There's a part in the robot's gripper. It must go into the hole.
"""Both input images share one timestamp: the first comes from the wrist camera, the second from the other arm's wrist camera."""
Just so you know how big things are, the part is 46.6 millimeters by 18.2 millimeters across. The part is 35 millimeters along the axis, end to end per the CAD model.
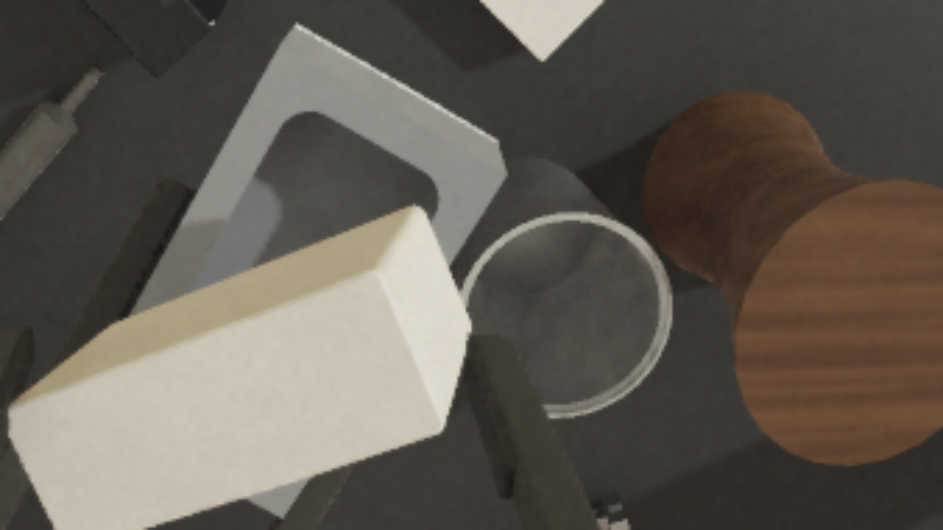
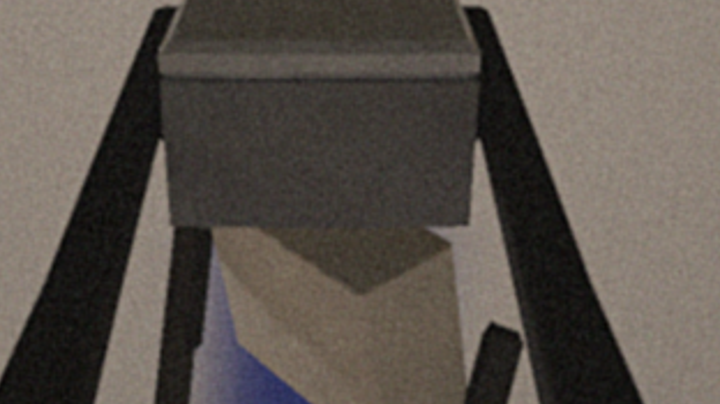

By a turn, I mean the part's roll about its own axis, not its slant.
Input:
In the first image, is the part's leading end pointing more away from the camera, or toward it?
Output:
away
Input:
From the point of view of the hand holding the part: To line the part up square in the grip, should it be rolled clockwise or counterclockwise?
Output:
clockwise
